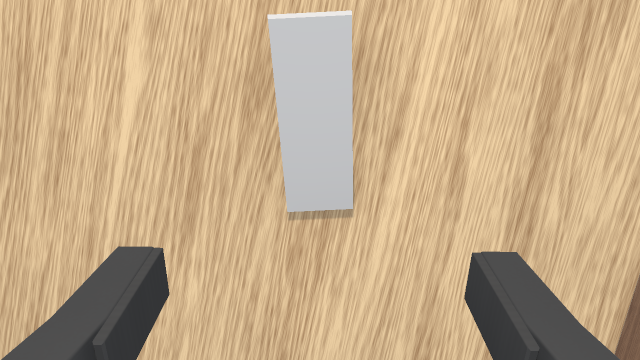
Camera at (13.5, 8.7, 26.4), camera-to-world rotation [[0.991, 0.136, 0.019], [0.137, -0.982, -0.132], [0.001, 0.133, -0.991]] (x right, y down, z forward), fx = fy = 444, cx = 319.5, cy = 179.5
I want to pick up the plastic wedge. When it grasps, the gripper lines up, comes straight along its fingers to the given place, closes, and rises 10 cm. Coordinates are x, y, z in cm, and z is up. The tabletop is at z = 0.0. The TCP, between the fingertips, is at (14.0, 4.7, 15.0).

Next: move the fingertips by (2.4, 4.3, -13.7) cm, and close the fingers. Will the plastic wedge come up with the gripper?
No

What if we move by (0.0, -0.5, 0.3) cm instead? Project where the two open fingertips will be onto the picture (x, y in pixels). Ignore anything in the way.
(161, 290) and (467, 295)

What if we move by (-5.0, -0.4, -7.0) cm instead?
(105, 208) and (295, 211)

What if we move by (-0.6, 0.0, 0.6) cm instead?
(134, 276) and (452, 281)
